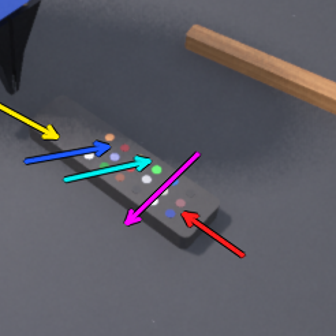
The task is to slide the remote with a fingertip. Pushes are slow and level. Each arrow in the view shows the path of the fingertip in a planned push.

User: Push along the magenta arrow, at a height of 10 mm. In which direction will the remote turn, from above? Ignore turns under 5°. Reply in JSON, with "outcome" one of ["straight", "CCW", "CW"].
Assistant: {"outcome": "CW"}
